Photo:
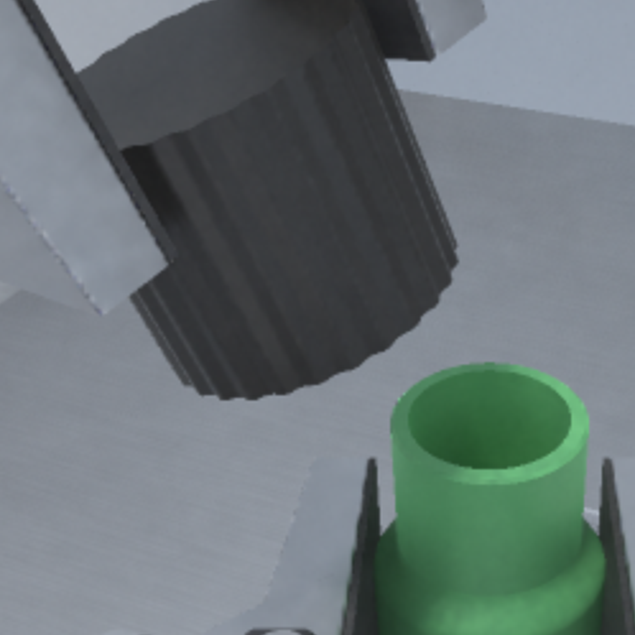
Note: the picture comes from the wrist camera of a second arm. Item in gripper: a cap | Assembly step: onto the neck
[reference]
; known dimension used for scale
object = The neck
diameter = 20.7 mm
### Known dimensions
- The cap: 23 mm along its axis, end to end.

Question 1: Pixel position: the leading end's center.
(312, 300)
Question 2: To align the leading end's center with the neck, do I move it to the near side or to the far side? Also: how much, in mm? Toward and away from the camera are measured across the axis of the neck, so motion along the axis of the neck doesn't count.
5 mm to the far side
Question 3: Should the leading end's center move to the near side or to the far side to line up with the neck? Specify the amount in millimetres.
5 mm to the far side
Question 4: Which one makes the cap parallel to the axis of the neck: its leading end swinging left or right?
left
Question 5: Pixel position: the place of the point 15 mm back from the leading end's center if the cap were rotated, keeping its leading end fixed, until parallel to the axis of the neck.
(294, 140)
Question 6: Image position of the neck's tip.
(489, 417)
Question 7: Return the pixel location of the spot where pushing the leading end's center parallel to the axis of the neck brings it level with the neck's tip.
(330, 453)
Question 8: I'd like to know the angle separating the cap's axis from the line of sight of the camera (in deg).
62.9
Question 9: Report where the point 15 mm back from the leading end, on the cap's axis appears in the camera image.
(238, 150)
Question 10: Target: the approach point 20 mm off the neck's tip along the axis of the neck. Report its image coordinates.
(489, 243)
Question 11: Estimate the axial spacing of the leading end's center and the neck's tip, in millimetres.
18
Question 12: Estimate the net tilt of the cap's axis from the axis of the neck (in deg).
18.4
